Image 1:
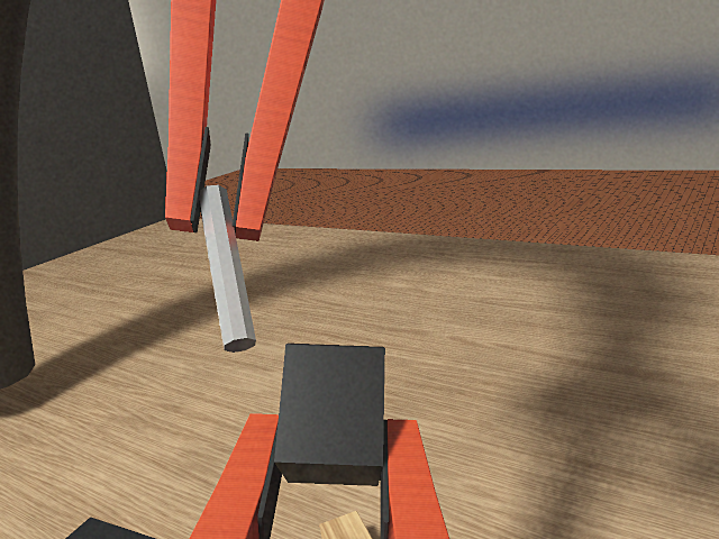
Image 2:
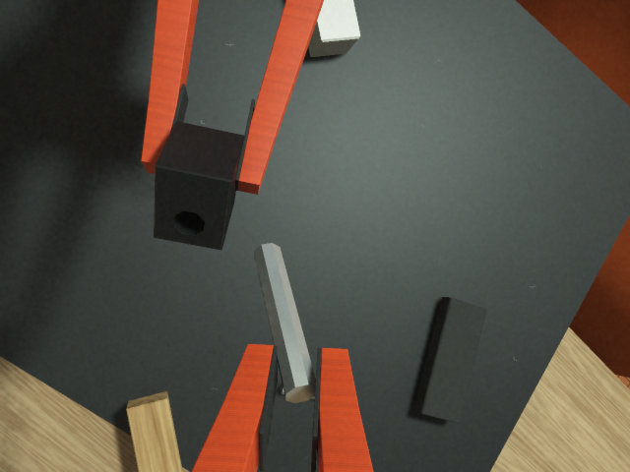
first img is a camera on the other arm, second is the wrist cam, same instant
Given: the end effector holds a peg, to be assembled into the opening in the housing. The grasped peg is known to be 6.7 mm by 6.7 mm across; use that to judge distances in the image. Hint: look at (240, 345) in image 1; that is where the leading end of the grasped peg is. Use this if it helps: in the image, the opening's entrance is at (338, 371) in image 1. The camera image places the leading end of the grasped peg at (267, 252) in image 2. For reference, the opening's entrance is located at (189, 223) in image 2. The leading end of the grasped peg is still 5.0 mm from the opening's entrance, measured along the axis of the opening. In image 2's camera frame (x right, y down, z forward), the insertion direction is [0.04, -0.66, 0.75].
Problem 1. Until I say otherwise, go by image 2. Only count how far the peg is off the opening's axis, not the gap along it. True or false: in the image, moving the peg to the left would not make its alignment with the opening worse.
True
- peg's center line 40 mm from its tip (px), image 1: (212, 195)
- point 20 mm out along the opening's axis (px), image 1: (342, 284)
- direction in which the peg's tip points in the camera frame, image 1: [0.26, 0.85, -0.45]
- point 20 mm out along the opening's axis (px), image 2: (169, 279)
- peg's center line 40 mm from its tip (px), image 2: (301, 392)
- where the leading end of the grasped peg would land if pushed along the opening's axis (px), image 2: (269, 239)
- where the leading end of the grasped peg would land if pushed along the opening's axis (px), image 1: (237, 367)

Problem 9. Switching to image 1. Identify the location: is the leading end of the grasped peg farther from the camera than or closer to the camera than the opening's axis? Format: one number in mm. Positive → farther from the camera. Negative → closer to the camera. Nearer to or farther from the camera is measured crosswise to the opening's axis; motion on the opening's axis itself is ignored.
3

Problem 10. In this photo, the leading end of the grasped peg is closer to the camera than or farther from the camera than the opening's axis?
farther

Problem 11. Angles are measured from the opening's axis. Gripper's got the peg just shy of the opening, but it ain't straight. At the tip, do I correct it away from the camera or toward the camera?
Away

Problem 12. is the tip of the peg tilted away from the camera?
no

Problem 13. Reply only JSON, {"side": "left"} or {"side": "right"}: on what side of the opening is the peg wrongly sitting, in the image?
{"side": "left"}

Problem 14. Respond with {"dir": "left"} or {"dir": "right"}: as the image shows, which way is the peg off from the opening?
{"dir": "left"}
